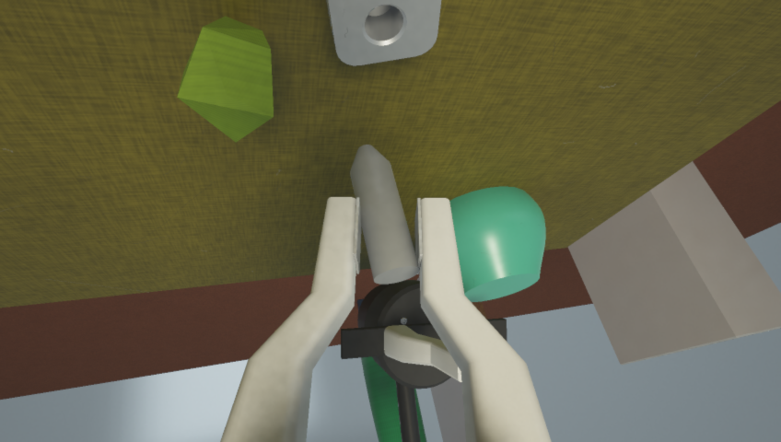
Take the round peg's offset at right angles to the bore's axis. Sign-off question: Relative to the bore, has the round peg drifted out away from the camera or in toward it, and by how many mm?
Out away from the camera, 12 mm
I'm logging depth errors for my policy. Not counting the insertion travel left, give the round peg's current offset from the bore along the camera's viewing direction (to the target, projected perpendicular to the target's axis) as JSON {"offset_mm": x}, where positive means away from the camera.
{"offset_mm": 12}
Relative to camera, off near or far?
Far
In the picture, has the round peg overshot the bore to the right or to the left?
It has overshot to the left.
